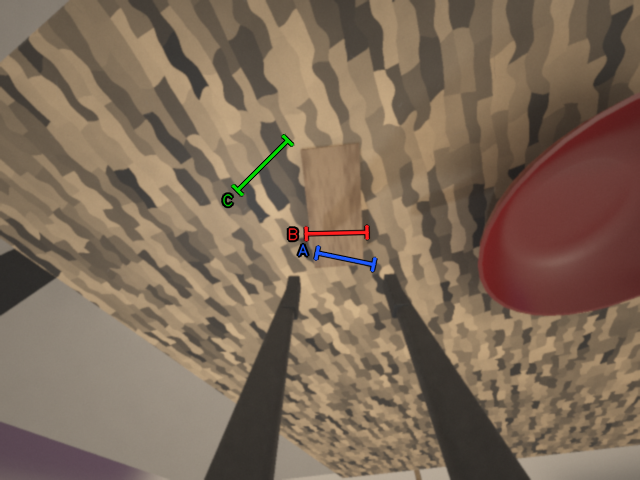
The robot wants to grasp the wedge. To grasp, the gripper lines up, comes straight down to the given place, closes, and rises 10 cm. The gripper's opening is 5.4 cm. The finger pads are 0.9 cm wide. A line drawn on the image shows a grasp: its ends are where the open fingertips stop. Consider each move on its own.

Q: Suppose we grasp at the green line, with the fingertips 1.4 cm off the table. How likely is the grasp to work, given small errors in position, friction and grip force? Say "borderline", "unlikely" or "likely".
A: unlikely

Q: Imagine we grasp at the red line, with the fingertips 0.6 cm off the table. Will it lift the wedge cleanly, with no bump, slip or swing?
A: Yes
